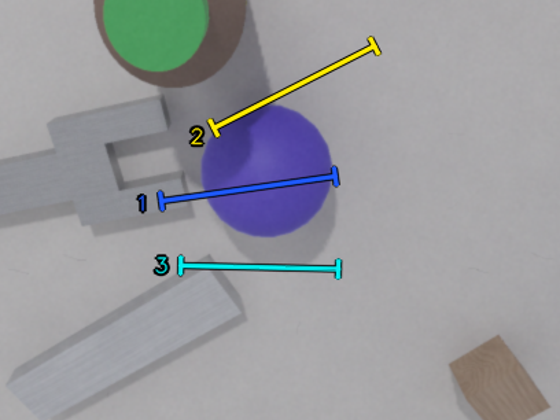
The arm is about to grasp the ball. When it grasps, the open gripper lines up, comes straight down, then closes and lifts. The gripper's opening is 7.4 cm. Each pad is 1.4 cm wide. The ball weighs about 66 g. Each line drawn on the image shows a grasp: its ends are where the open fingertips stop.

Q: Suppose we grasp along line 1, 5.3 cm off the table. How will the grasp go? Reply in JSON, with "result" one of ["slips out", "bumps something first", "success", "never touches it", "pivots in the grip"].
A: {"result": "slips out"}
